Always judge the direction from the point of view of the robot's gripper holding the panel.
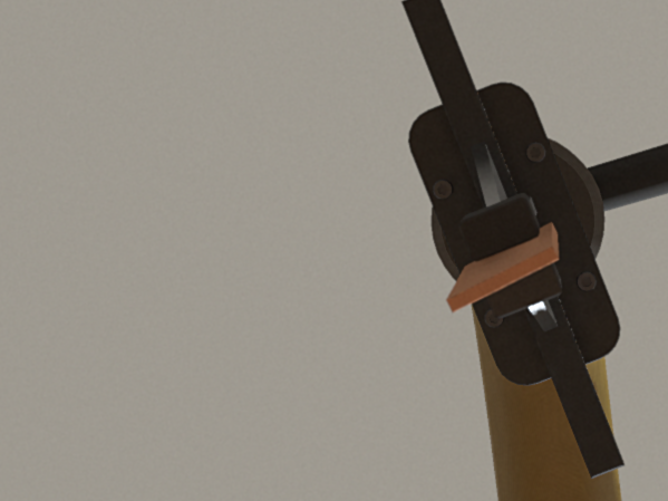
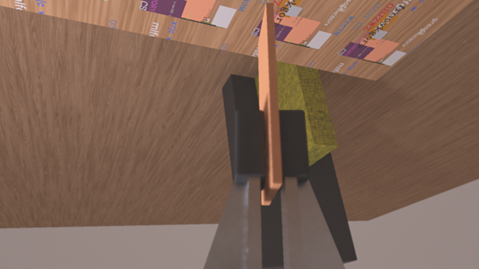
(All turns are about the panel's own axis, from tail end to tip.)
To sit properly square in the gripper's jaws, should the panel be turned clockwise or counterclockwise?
Counterclockwise
